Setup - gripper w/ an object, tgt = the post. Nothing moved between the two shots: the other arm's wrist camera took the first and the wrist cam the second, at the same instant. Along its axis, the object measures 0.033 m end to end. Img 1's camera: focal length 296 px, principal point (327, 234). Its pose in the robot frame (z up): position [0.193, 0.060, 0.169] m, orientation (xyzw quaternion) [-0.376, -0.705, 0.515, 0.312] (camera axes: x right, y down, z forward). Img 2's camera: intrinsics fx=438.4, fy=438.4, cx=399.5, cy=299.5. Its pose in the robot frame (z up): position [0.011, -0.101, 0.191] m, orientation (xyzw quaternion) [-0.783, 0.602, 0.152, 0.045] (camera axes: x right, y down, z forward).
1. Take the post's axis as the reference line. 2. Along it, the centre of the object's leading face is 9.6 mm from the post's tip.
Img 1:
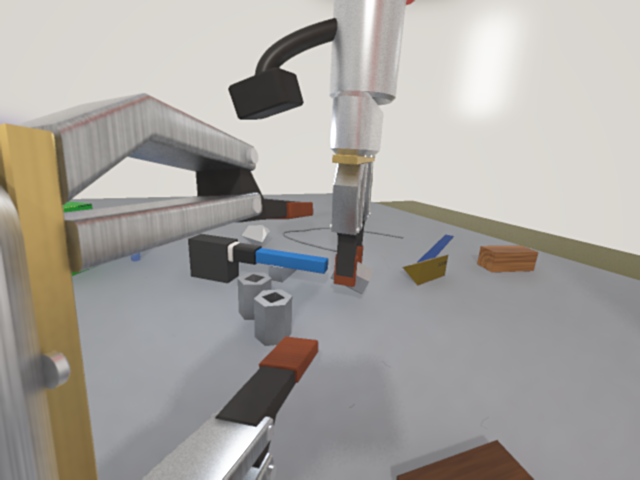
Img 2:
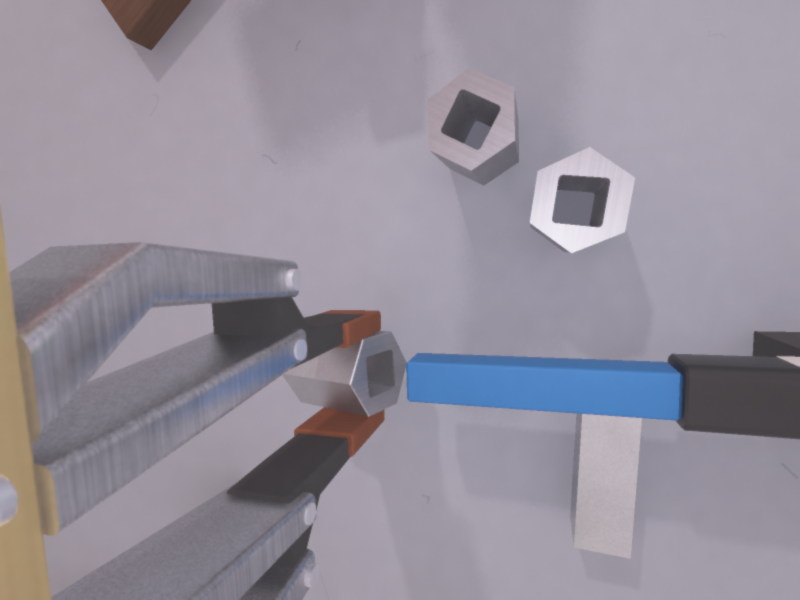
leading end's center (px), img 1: (336, 266)
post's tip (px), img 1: (326, 265)
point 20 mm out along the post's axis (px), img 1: (346, 269)
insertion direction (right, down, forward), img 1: [-0.96, -0.12, 0.25]
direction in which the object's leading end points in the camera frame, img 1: [-0.89, -0.44, 0.09]
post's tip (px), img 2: (411, 376)
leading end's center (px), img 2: (381, 372)
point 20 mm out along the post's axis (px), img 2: (353, 373)
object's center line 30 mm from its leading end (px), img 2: (318, 364)
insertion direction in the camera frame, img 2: [0.96, 0.00, -0.29]
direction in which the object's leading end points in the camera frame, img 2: [0.79, 0.00, -0.62]
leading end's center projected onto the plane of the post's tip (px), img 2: (410, 374)
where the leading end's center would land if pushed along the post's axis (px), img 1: (326, 264)
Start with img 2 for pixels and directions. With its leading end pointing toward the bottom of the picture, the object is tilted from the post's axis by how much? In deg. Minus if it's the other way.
3
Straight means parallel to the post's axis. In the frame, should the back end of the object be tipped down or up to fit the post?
down
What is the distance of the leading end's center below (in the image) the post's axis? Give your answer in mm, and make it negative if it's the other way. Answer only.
-0.6
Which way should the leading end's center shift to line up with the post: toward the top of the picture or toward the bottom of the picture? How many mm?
down, 0.6 mm
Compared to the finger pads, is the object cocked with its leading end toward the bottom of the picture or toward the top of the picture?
up
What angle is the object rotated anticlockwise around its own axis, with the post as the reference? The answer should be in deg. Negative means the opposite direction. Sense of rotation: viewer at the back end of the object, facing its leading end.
0
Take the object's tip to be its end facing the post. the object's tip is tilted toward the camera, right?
yes
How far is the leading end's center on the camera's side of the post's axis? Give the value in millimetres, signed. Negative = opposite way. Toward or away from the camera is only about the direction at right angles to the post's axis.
1.6
